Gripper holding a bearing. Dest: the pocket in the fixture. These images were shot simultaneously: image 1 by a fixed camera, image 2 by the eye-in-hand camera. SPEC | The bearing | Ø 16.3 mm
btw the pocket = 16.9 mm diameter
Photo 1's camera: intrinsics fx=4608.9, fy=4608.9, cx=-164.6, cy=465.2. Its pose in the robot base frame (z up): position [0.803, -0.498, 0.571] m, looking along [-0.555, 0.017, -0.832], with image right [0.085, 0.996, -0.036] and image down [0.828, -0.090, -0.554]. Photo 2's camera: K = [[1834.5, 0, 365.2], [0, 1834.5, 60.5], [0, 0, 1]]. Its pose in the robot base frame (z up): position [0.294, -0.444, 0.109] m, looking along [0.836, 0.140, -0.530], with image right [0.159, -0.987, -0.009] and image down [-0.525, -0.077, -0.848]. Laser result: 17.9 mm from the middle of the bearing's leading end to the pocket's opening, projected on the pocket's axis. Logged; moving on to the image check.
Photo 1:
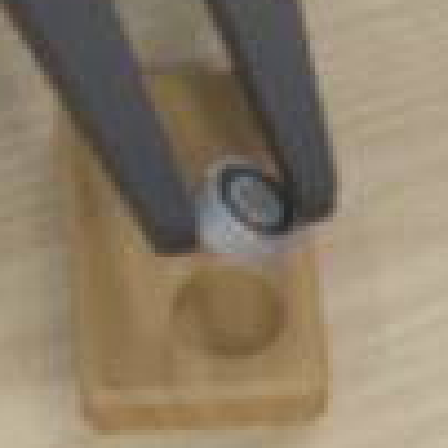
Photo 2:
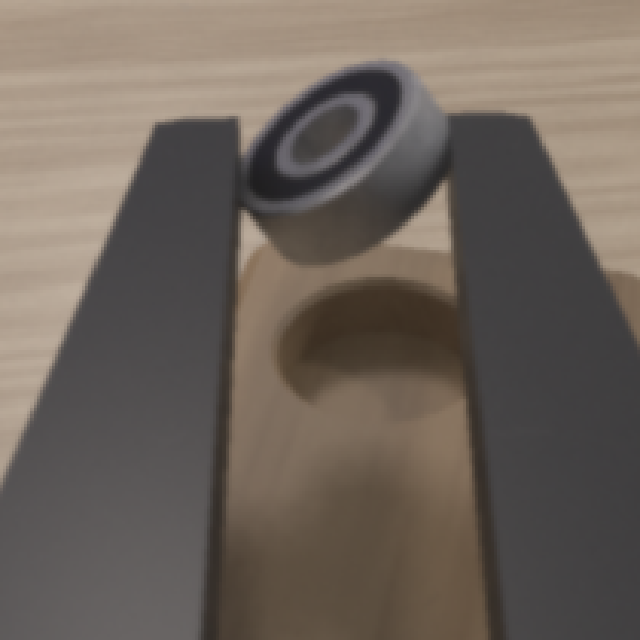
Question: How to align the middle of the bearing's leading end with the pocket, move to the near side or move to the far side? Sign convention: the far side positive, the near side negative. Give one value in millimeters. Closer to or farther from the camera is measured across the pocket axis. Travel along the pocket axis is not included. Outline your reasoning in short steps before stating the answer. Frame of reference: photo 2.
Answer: Photo 2: lower end at [364, 185], pocket at [380, 346]
Photo 1: lower end at [235, 224], pocket at [228, 309]
Let g be the gap along the axis, d the offset away from photo 2's camera, and s the offset to the right in photo 2
s ≈ -1.2 mm
In photo 2 it looks 12.0 mm out along the axis: 0.76 g + 0.65 d = 12.0
In photo 1 it looks 12.5 mm out along the axis: 0.58 g - 0.77 d - 0.27 s = 12.5
Solving: g = 17.8 mm, d = -2.4 mm
=> 2.4

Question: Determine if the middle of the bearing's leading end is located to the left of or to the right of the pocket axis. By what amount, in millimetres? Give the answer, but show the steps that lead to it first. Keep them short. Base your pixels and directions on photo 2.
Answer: Lower end at [364, 185], pocket at [380, 346]
Gap along the axis ≈ 17.9 mm
Pushed straight in, it lands at [366, 365]
Its miss has a component of 14.4 px left
Scale that way ≈ 12.31 px/mm
Offset = 14.4 / 12.31 = 1.2 mm
=> 1.2 mm left

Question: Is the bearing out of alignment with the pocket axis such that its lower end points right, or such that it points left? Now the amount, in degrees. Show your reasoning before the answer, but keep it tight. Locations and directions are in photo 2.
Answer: Lower end at [364, 185]
10 mm back along its center line: [291, 92]
If it were straight, that would be at [362, 74]
The difference has a component of 72.2 px left
At about 13.73 px/mm, that's 72.2 / 13.73 = 5.3 mm
Its upper end leans asin(5.3 / 10) = 32° that way, so its lower end points right
=> 32 deg right

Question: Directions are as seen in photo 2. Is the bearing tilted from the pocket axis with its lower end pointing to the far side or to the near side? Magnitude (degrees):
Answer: 0 deg

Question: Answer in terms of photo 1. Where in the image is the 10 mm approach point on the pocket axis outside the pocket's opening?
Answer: [230, 270]

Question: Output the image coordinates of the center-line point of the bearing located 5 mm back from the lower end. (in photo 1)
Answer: [253, 202]

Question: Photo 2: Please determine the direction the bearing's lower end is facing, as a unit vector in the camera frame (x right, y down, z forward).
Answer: [0.53, 0.72, 0.45]

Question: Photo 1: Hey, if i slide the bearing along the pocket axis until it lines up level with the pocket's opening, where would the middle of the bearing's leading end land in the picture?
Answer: [231, 295]

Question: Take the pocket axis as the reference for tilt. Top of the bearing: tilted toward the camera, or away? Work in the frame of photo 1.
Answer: Away
